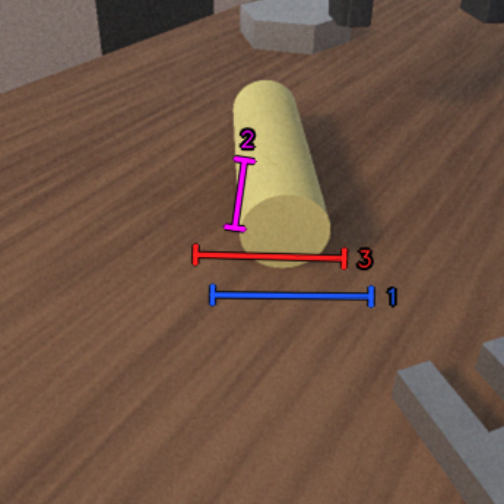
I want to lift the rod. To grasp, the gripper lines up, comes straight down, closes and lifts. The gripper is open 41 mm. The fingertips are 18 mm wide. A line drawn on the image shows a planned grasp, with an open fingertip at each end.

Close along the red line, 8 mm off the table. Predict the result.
It's held firmly, and lifts cleanly.
